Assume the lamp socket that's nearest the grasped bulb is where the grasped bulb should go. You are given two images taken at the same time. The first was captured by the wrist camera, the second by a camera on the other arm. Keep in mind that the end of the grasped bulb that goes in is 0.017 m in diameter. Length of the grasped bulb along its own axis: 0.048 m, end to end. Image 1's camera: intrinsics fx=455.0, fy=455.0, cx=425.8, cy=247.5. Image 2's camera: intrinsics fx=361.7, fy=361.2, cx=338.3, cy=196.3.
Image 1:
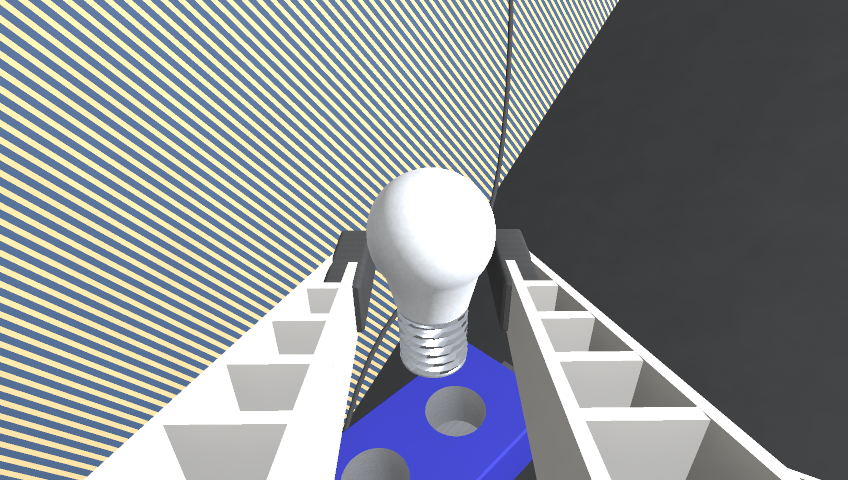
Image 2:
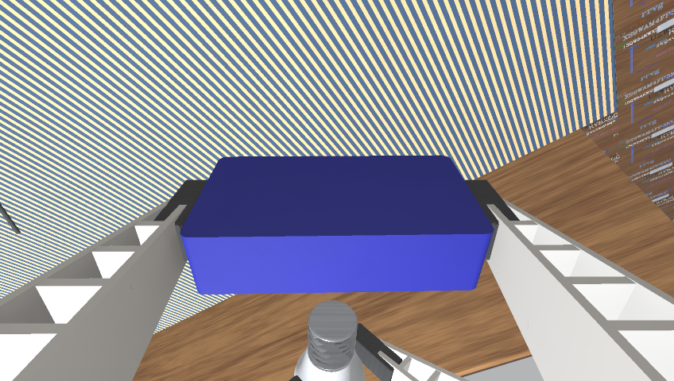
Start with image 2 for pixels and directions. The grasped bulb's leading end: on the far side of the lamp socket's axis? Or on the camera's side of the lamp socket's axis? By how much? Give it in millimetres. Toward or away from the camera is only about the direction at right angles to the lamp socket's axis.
2.8 mm to the camera's side

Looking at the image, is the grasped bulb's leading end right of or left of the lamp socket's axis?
right

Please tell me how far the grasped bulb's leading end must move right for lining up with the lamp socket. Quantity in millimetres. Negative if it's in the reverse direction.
-9.3

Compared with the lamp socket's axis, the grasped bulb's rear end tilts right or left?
left

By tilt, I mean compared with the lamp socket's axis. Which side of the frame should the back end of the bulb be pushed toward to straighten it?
Right
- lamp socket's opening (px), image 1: [455, 409]
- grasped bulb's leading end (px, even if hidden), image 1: [433, 355]
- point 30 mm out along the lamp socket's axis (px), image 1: [452, 335]
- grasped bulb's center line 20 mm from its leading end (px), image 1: [432, 289]
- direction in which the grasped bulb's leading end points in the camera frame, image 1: [0.03, 0.87, 0.50]
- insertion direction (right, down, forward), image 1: [0.06, 0.85, 0.52]
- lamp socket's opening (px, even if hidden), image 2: [300, 242]
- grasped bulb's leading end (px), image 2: [333, 318]
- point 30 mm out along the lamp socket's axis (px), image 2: [305, 311]
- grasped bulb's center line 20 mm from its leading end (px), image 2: [330, 354]
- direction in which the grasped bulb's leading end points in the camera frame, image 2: [0.05, -0.84, -0.55]
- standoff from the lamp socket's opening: 31.2 mm
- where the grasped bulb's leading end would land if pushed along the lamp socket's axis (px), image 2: [332, 247]
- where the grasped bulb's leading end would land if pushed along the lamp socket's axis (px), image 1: [438, 434]
